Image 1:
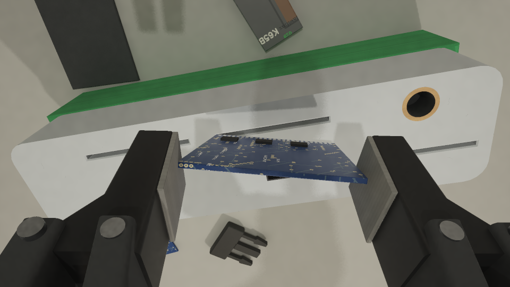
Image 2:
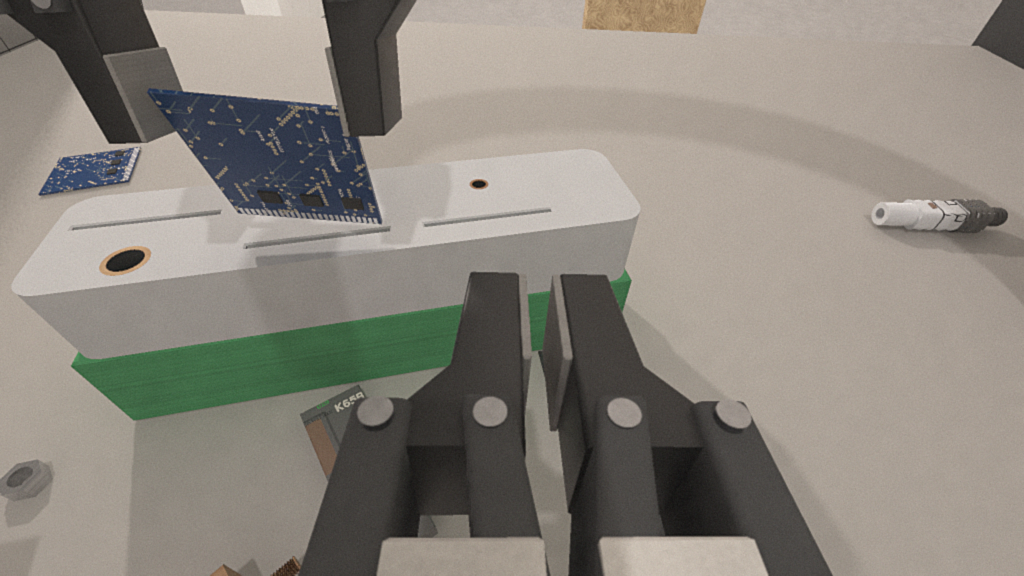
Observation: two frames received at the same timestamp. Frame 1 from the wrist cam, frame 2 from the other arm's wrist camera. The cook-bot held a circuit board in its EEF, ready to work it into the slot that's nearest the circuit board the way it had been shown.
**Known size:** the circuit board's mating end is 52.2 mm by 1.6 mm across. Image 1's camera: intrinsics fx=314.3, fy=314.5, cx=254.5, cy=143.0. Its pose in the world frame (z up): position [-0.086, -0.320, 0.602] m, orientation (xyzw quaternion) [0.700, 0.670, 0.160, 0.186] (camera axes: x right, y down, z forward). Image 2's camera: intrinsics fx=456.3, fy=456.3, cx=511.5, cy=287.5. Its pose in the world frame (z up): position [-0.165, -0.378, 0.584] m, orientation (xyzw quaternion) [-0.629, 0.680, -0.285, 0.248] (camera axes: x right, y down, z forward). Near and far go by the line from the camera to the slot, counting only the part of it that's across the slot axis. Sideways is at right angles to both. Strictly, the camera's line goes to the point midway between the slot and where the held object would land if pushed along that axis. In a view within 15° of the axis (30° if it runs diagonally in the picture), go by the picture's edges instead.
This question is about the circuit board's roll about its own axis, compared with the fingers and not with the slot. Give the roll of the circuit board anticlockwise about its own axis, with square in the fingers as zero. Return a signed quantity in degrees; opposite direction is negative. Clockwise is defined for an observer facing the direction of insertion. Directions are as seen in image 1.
-2.0
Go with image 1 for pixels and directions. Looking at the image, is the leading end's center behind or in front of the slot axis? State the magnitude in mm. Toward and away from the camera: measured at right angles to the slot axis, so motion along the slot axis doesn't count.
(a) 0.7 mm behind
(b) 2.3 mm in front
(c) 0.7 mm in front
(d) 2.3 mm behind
d
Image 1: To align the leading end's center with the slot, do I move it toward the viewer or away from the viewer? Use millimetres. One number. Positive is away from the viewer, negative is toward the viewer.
-2.3
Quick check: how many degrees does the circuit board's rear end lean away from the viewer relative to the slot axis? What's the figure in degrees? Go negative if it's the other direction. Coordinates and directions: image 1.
-18.6
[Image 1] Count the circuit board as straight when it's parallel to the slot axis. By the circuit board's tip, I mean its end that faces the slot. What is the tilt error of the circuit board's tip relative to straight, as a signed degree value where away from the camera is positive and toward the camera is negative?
+18.6°
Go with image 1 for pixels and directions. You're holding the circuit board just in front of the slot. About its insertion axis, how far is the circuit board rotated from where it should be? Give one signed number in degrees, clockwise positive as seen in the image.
+13.5°
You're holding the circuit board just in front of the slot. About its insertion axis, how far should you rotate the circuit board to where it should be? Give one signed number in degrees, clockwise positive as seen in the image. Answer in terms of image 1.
-13.5°
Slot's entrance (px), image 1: [271, 128]
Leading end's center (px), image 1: [274, 140]
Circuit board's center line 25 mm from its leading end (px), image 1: [273, 151]
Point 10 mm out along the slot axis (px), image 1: [271, 138]
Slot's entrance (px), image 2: [319, 237]
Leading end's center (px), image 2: [311, 217]
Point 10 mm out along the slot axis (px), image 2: [311, 215]
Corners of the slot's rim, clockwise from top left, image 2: [245, 244], [389, 226], [389, 230], [244, 247]
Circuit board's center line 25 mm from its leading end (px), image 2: [288, 173]
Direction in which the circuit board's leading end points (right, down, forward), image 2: [-0.09, 0.44, 0.89]
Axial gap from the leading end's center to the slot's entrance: 7.6 mm
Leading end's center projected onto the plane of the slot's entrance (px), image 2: [317, 233]
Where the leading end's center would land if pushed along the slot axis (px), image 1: [274, 132]
